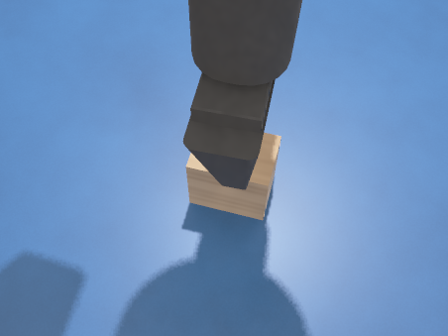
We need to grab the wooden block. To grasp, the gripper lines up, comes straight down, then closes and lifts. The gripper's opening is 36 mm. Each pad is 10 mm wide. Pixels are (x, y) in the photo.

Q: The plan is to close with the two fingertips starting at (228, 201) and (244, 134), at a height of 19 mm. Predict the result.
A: It's held firmly, and lifts cleanly.
